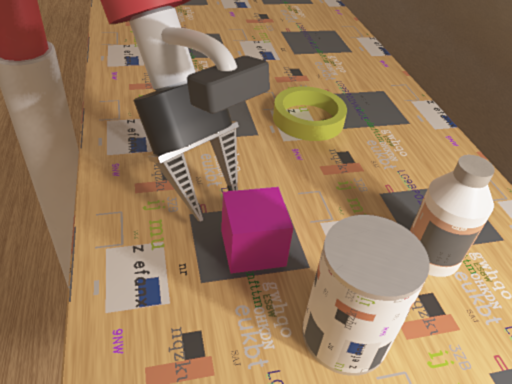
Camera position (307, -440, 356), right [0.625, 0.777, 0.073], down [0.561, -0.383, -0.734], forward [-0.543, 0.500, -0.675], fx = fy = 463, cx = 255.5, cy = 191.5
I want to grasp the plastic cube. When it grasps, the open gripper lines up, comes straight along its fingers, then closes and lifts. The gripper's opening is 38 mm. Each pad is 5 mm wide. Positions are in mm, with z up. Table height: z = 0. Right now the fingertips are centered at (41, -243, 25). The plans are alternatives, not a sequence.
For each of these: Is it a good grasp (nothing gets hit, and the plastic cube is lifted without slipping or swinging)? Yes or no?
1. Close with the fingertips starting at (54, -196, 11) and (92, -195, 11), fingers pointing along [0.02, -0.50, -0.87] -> No
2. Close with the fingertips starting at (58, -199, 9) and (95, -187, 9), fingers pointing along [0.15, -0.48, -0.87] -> No
